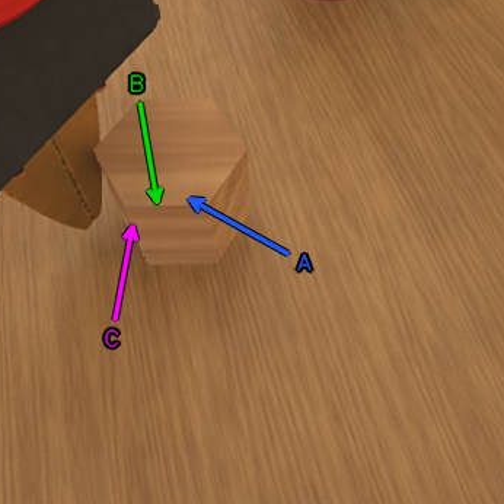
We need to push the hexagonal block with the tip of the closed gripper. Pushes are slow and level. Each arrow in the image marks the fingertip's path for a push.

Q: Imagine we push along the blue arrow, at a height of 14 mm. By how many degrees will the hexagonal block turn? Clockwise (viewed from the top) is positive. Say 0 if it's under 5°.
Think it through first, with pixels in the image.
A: The push goes from (287, 253) to (190, 199).
In the image, it goes mostly left.
The center of mass is at (178, 184). Projected to the push's height, it's at (180, 194).
The push's line passes through the center of mass.
Pushing left, through the center of mass, slides it with almost no turn.
Answer: 0
